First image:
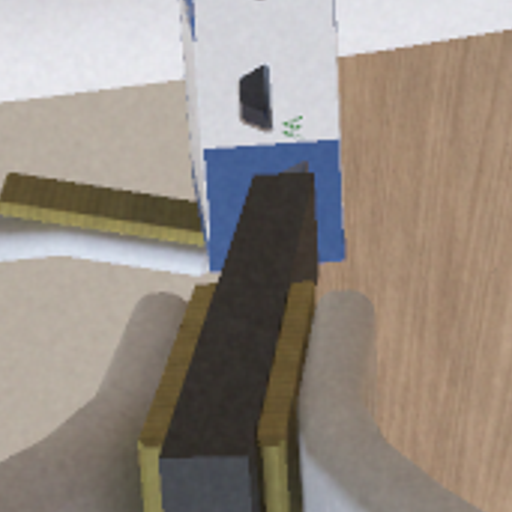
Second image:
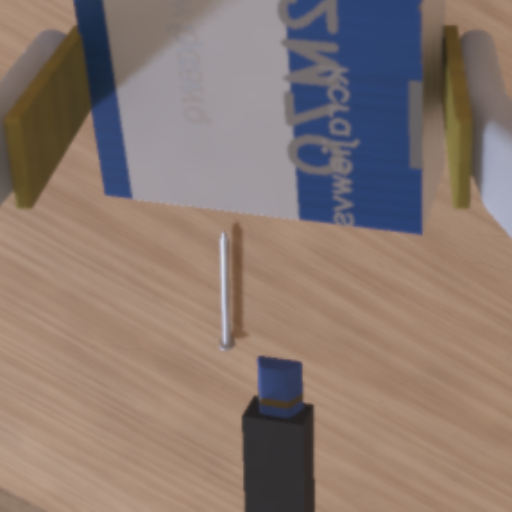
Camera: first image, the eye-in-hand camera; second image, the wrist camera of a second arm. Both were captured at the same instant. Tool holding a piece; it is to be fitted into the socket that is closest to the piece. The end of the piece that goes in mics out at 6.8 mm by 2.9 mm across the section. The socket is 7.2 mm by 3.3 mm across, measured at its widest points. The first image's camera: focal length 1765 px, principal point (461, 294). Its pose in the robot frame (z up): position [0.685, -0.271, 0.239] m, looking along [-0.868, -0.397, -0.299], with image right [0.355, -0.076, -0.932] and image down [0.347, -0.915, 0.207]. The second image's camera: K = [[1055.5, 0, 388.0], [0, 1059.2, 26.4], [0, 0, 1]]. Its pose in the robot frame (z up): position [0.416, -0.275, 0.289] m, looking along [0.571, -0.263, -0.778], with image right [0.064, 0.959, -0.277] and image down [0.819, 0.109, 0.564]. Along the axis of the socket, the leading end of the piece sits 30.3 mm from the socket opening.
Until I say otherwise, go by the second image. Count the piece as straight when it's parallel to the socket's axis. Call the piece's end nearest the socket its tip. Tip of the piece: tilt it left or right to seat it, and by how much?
Left by 3.2°
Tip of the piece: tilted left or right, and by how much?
Right by 3.2°
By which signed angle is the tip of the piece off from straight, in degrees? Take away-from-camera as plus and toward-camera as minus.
+10.7°
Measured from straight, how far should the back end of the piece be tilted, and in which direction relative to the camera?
10.7°, away from the camera
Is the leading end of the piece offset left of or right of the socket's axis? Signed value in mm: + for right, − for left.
-0.3
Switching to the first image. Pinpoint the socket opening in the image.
(255, 98)
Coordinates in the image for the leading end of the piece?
(294, 196)
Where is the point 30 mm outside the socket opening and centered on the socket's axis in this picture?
(287, 190)
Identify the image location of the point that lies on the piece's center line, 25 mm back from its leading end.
(267, 299)
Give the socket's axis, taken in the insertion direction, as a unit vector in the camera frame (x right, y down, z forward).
[-0.20, -0.38, 0.90]
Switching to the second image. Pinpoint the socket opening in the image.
(264, 187)
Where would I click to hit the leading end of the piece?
(277, 363)
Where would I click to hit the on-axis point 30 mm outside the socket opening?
(279, 365)
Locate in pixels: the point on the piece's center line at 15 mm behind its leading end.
(279, 455)
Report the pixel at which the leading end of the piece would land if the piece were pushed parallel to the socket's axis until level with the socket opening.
(262, 184)
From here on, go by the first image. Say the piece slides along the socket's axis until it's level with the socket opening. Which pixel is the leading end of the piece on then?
(261, 102)
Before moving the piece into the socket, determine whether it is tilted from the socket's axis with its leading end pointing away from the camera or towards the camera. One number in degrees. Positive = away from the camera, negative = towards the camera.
+3.9
